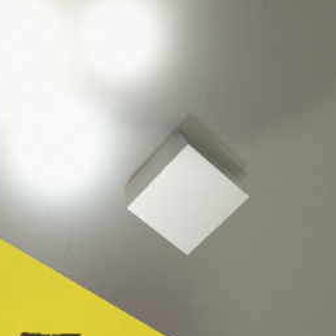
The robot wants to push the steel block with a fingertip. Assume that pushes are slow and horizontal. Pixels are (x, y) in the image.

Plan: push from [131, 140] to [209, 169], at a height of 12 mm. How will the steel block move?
It slides, and turns clockwise by about 50° (seen from above).
